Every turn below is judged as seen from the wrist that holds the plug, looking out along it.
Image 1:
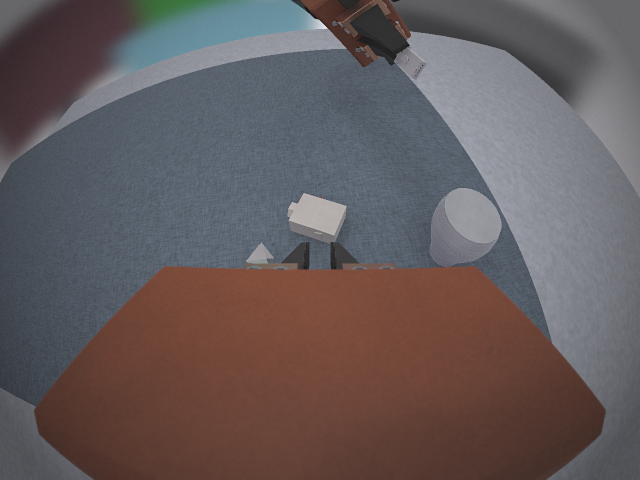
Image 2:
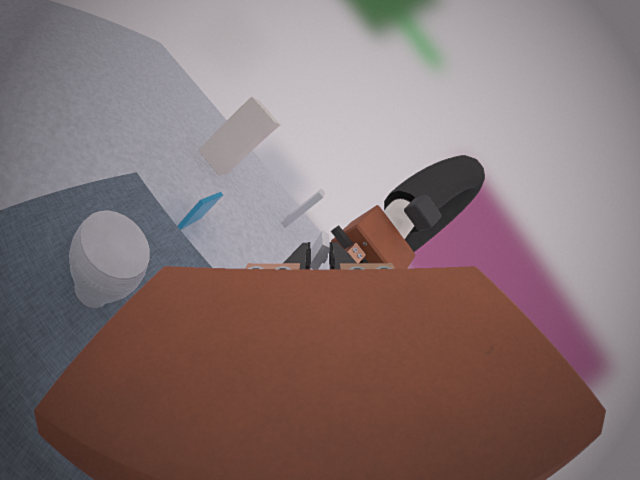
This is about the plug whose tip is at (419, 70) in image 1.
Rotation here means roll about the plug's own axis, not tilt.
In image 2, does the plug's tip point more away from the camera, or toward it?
away
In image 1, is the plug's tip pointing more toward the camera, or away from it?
toward
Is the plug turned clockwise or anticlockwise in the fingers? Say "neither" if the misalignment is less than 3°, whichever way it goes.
clockwise
